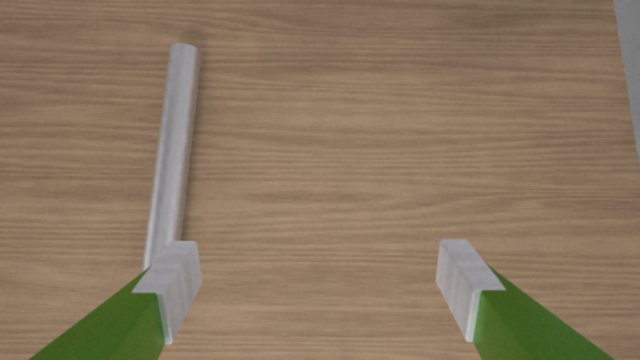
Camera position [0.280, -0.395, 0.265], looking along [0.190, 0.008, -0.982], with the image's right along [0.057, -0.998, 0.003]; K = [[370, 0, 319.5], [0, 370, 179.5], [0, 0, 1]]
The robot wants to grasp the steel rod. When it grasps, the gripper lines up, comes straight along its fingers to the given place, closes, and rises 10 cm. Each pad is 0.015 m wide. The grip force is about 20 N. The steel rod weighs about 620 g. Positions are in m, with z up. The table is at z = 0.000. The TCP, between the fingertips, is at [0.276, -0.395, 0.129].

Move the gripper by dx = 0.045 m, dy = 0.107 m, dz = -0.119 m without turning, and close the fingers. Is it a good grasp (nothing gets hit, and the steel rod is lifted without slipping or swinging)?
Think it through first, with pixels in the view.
Open fingertips: [108, 182] and [229, 181]
Their height above the table: 0.010 m
Way in: clear.
The fingers overlap it by 0.018 m from their tips.
Width at the pads: 0.022 m
Once gripped, the pads press on it head-on.
Weight: about 620 g
Center of mass: [170, 181]
The pads can hold that.
Answer: Yes
